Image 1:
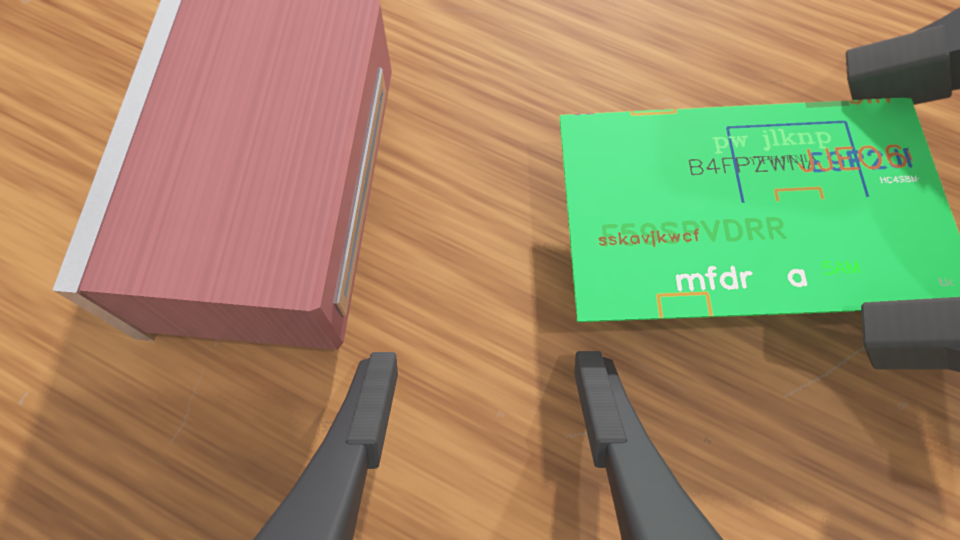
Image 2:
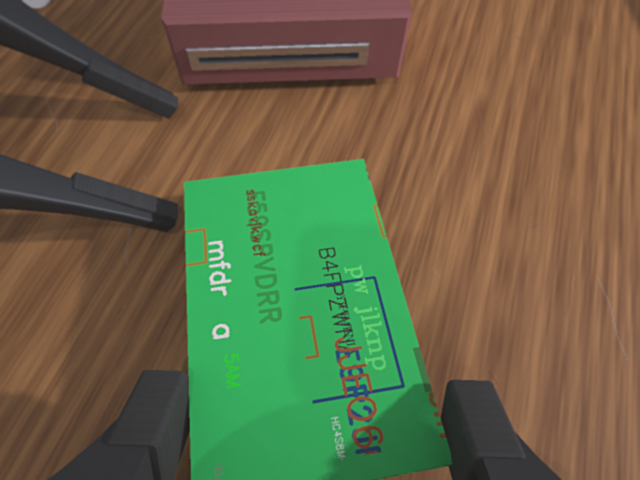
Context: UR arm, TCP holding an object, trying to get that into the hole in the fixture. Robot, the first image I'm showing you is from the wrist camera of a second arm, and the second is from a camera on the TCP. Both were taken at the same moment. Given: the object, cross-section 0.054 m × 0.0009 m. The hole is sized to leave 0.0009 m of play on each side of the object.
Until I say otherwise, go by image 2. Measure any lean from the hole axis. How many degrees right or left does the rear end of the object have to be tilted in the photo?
6° left.
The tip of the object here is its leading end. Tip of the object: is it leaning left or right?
Left.
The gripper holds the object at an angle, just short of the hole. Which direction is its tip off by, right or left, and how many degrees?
Left, 6 degrees
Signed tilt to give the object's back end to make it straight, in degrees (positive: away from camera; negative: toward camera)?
+4°
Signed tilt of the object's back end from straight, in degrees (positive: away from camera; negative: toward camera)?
-4°
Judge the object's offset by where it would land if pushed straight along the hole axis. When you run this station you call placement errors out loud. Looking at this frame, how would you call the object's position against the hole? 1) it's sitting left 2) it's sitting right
1
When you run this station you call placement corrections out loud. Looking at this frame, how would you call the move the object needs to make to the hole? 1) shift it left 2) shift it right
2
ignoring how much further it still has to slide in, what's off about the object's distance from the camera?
it's too far
